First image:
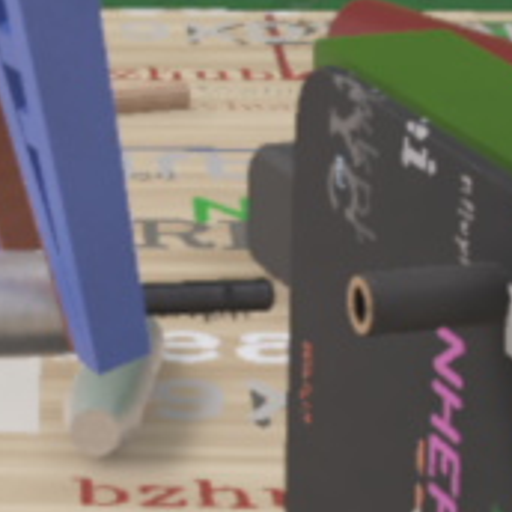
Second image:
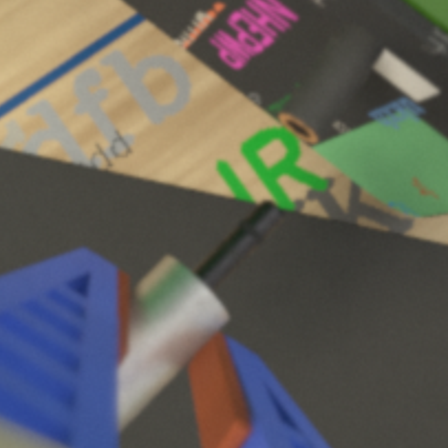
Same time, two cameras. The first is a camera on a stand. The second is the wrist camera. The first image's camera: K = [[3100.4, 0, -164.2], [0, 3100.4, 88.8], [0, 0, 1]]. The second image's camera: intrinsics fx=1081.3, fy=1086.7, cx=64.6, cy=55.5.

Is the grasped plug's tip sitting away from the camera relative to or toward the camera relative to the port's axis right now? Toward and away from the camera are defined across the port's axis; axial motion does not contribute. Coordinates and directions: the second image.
toward
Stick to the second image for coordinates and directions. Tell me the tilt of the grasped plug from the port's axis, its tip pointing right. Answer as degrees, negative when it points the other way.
+8
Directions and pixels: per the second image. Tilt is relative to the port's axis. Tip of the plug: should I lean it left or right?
Left.
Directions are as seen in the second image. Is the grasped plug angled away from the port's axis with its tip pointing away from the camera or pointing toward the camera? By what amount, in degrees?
1 deg away
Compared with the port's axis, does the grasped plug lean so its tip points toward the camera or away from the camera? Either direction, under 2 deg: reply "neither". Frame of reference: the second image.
neither
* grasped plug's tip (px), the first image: (272, 294)
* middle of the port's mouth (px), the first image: (359, 305)
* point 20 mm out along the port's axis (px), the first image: (171, 322)
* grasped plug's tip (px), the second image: (276, 206)
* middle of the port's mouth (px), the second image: (298, 128)
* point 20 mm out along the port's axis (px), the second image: (207, 253)
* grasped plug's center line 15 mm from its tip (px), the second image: (191, 293)
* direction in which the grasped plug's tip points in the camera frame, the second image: [0.72, -0.66, 0.20]
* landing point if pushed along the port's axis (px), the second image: (324, 139)
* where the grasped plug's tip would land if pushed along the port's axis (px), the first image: (372, 285)
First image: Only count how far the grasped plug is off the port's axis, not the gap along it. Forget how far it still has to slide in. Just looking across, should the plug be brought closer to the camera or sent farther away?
farther away
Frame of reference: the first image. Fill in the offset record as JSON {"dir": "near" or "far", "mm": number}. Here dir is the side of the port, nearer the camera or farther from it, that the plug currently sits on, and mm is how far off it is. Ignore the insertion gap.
{"dir": "near", "mm": 4}
